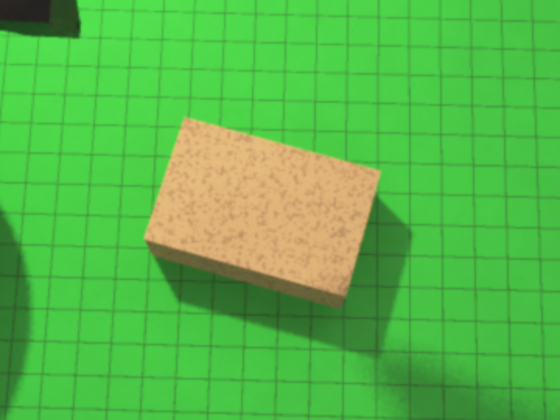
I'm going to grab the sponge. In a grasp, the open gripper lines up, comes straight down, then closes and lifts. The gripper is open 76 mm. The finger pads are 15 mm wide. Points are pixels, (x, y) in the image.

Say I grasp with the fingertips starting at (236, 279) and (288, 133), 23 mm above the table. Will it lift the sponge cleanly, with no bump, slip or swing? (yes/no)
yes
